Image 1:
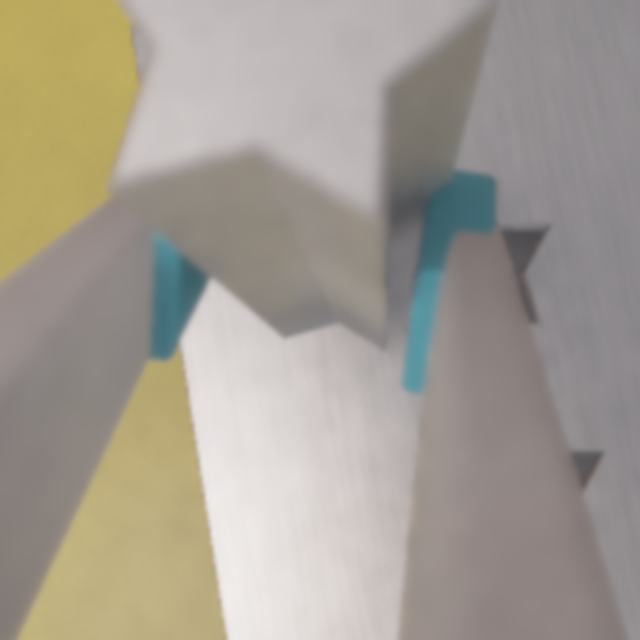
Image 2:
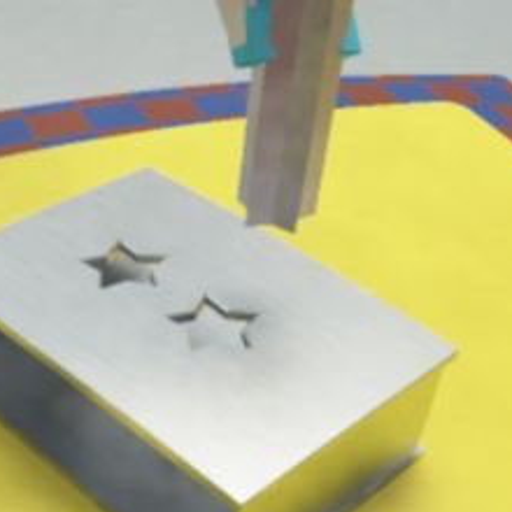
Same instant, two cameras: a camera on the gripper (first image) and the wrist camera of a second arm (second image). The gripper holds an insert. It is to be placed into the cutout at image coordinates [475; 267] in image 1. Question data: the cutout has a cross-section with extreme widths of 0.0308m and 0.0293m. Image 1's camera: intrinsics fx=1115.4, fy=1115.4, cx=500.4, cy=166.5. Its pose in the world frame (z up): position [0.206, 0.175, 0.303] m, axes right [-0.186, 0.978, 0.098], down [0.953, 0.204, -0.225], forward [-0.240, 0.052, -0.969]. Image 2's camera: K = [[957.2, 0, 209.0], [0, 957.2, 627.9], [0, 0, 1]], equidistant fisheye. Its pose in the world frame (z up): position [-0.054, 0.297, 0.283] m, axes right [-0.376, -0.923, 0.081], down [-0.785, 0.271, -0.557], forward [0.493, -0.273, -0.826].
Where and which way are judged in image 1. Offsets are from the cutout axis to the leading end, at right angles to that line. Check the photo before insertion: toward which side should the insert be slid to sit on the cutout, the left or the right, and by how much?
The right, 24 mm
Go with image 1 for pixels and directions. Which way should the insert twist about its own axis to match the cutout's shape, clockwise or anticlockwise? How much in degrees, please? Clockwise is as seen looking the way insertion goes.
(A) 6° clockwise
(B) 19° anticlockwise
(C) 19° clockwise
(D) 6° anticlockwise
B
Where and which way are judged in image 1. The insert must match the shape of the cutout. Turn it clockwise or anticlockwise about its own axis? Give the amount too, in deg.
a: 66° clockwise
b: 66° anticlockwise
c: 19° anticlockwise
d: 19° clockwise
c
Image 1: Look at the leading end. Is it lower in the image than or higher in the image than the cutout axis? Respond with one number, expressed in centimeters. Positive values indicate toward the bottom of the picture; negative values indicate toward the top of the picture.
+0.6
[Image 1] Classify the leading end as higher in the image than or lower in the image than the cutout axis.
Lower
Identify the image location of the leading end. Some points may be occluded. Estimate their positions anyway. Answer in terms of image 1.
(346, 276)
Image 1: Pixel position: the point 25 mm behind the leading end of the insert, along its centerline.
(339, 253)
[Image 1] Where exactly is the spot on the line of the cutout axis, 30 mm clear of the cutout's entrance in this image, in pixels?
(489, 243)
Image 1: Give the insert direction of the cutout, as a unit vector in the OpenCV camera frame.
[-0.10, 0.23, 0.97]
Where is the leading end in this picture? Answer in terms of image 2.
(274, 214)
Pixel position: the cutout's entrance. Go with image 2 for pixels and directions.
(215, 323)
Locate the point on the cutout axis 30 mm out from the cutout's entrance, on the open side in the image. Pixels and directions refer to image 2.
(223, 248)
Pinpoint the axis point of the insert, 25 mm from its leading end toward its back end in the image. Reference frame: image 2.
(284, 148)
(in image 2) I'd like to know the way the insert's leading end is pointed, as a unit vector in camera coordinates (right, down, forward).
[-0.08, 0.56, 0.83]
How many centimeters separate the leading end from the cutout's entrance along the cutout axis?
3.3 cm
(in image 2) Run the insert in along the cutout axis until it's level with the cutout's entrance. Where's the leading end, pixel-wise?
(262, 295)
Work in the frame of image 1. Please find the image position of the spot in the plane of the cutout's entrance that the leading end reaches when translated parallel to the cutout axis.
(352, 299)
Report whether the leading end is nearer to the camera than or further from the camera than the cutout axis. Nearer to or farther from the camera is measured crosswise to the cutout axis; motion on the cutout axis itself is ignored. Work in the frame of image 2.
Further
